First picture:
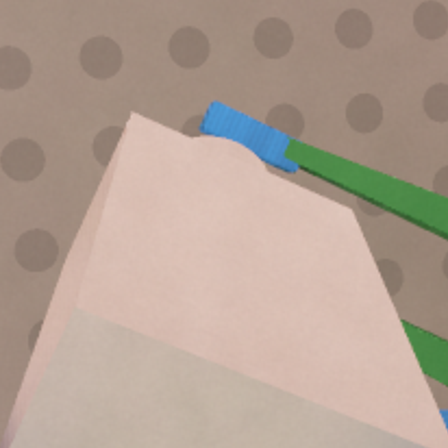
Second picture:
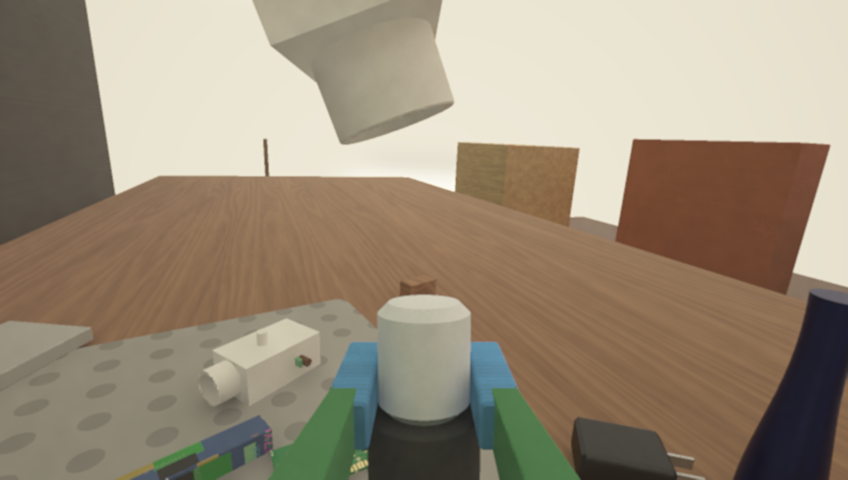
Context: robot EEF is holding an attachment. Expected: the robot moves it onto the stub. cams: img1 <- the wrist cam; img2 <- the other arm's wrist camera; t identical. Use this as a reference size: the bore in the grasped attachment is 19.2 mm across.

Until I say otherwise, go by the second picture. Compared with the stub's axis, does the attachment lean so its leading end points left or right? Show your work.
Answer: Leading end at (397, 125)
20 mm back along its center line: (359, 17)
If it were straight, that would be at (397, 18)
The difference has a component of 36.4 px left
At about 5.4 px/mm, that's 36.4 / 5.4 = 6.7 mm
Its tail end leans asin(6.7 / 20) = 20° that way, so its leading end points right
Answer: Right
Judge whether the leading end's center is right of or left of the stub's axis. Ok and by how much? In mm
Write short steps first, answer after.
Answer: Leading end at (397, 125), stub at (423, 301)
Gap along the axis ≈ 33.9 mm
Pushed straight on, it lands at (398, 300)
Its miss has a component of 25.7 px left
Scale that way ≈ 5.16 px/mm
Offset = 25.7 / 5.16 = 5.0 mm
Answer: Left, 5.0 mm
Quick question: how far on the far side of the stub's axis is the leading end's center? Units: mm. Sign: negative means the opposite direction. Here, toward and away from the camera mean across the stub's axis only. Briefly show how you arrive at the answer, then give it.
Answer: Leading end at (397, 125), stub at (423, 301)
Gap along the axis ≈ 33.9 mm
Pushed straight on, it lands at (398, 300)
Its miss has a component of 1.1 px farther from the camera
Scale that way ≈ 1.01 px/mm
Offset = 1.1 / 1.01 = 1.1 mm
Answer: 1.1
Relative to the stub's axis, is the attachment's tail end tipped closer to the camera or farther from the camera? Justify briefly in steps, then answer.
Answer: If it were straight, the attachment would be seen about 104° from end-on
It's seen about 95° from end-on
Its tail end leans 104 - 95 = 9° closer to the camera, so its leading end points farther from the camera
Answer: Closer
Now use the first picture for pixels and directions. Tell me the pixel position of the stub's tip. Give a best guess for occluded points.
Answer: (221, 181)
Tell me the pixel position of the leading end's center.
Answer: (207, 200)
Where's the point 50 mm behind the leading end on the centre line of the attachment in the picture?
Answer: (208, 361)
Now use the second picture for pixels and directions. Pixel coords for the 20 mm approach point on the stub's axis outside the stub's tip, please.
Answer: (423, 197)
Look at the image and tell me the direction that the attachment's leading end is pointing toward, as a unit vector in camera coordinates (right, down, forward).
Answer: [0.33, 0.92, 0.20]
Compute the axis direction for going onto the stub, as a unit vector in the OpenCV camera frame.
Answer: [0.00, 1.00, 0.04]
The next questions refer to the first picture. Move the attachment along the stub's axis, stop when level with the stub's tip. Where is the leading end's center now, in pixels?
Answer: (207, 201)
